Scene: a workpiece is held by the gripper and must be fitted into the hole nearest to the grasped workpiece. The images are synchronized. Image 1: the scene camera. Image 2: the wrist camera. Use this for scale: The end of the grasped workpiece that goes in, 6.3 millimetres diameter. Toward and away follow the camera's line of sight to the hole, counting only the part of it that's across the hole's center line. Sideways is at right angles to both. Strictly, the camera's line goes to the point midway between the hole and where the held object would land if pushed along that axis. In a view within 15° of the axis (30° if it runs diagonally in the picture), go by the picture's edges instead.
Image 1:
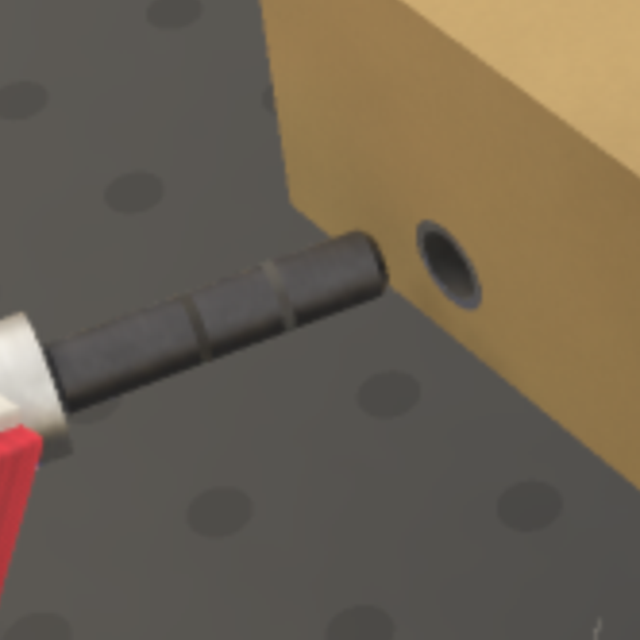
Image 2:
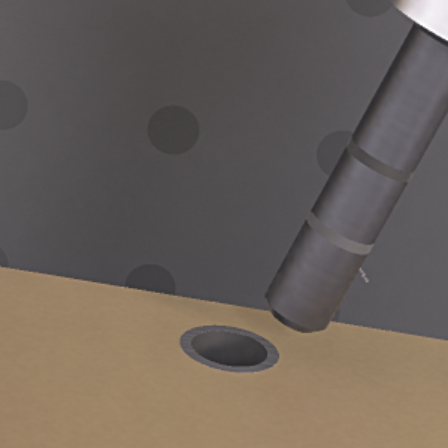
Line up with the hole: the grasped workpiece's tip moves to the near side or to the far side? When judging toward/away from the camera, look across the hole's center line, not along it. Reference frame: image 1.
Near side
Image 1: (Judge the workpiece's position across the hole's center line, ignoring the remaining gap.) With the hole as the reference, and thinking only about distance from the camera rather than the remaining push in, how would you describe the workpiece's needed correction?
Closer to the camera
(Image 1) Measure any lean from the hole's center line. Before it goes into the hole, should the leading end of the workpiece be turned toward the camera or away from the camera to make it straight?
away
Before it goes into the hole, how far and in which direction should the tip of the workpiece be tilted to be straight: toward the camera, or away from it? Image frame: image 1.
12° away from the camera
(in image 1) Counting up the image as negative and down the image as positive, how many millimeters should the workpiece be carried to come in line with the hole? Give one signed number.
+3.7 mm
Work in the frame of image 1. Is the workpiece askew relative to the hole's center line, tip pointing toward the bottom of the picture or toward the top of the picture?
Down
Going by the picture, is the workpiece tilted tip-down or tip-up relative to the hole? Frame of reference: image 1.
tip-down
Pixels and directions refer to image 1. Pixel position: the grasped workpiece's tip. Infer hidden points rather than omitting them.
(379, 258)
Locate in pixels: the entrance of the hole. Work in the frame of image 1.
(448, 265)
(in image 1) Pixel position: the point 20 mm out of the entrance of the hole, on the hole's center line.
(263, 384)
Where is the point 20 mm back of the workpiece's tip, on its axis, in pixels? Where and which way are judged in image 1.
(160, 340)
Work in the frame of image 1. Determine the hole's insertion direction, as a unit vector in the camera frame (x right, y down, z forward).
[0.70, -0.44, 0.56]
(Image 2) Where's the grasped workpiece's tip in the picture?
(291, 318)
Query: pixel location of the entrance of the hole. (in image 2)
(229, 348)
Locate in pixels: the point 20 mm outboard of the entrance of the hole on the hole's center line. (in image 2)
(269, 141)
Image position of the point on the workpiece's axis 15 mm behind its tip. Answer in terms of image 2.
(369, 177)
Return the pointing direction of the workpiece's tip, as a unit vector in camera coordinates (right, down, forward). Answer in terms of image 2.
[-0.47, 0.87, 0.17]
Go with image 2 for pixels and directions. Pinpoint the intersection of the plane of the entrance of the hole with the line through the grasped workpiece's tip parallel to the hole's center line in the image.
(283, 357)
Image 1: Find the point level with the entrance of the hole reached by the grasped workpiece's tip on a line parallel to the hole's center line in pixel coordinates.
(413, 237)
